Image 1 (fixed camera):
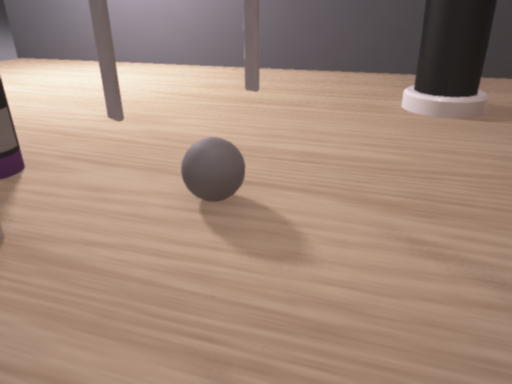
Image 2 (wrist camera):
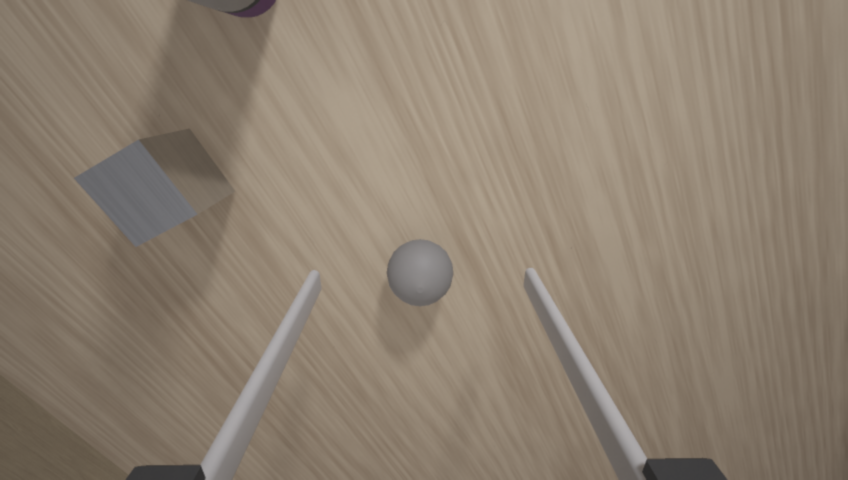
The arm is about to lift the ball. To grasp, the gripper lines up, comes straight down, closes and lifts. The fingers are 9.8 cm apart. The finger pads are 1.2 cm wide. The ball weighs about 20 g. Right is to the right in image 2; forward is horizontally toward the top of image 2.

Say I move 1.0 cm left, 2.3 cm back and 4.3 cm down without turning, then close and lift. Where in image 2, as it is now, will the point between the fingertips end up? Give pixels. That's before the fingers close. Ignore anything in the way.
(405, 276)

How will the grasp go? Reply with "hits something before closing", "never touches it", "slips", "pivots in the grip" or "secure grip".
secure grip
